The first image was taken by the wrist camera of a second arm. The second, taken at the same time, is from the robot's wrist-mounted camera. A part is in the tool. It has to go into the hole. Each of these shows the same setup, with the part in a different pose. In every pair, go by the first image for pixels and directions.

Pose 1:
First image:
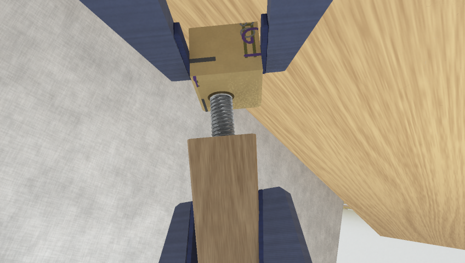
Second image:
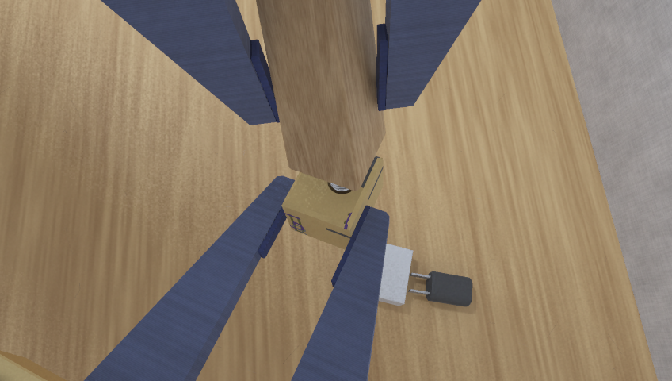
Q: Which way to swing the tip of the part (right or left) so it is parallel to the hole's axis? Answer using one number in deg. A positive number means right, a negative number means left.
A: 0
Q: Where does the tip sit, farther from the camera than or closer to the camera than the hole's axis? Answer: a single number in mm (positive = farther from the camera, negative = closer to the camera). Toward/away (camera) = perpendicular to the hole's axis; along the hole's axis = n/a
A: 0
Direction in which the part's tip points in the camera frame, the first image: [-0.07, -0.94, 0.34]
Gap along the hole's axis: 0 mm

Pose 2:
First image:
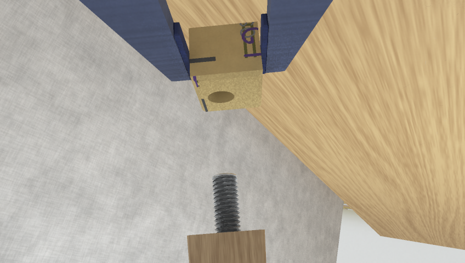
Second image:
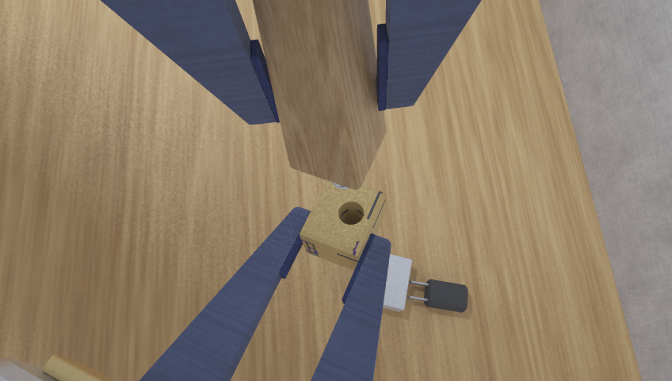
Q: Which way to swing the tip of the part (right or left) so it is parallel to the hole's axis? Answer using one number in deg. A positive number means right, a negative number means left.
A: 0
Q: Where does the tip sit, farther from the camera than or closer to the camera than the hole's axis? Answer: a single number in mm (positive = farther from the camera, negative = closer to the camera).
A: -2
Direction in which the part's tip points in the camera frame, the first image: [-0.07, -0.93, 0.36]
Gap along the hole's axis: 28 mm

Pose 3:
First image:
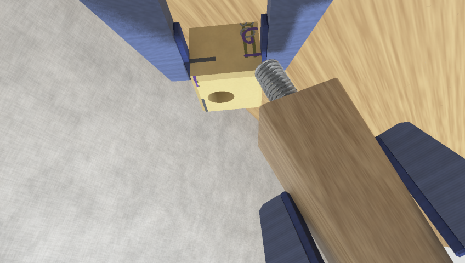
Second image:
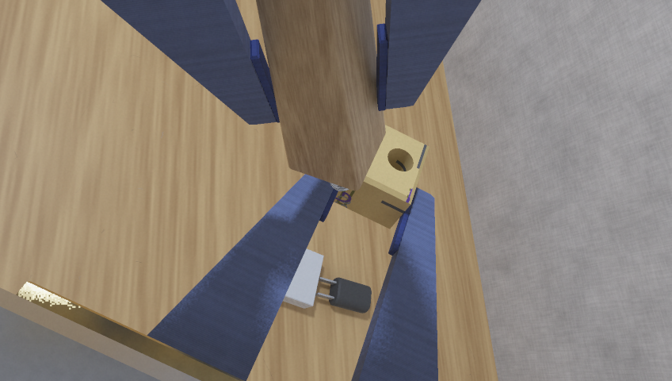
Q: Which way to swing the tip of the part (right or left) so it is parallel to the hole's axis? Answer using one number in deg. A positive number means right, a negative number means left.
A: 19
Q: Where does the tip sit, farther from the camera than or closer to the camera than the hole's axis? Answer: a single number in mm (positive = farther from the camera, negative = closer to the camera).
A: -19
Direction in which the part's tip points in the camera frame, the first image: [-0.37, -0.78, 0.50]
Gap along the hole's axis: 2 mm

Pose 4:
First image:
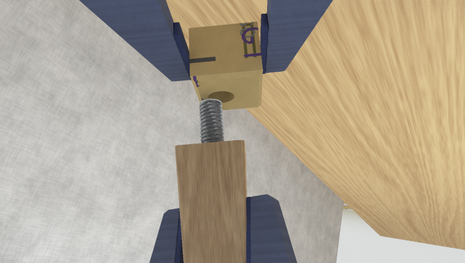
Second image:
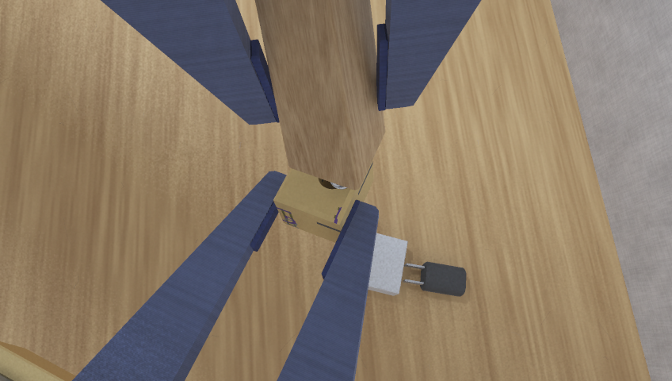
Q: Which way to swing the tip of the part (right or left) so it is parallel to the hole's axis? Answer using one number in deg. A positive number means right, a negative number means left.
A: 0
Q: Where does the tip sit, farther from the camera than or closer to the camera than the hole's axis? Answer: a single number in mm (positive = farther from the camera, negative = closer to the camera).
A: 0
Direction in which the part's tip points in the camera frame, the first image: [-0.07, -0.94, 0.34]
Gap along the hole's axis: 2 mm

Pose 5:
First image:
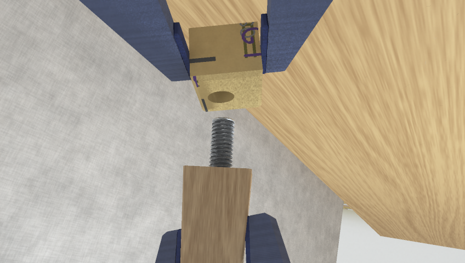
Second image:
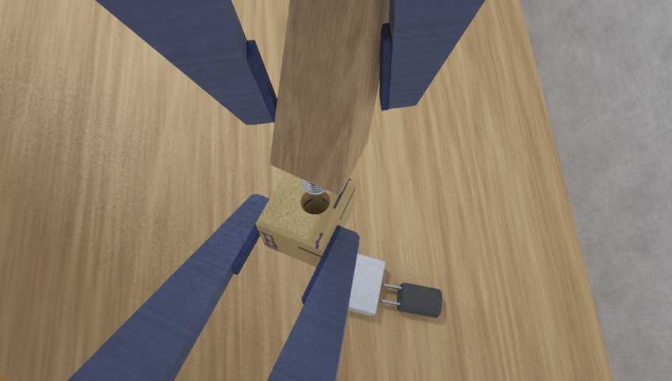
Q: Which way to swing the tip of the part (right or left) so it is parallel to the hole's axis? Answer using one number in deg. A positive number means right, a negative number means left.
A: -7
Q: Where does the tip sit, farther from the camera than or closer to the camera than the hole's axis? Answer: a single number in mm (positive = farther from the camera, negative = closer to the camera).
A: 2
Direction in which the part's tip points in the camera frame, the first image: [0.06, -0.97, 0.25]
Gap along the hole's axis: 8 mm

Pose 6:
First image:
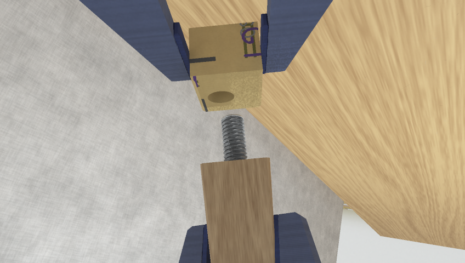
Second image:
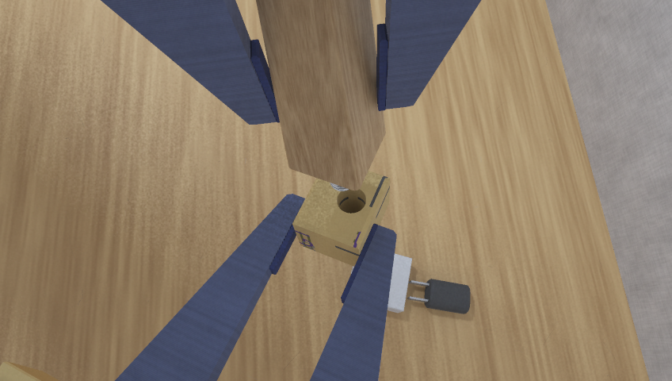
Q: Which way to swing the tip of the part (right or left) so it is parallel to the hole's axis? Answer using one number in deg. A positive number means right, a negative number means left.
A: 1
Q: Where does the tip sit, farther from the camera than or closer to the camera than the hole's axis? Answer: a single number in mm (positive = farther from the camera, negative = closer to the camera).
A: 2
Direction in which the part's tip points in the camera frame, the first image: [-0.08, -0.94, 0.34]
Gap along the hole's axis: 8 mm
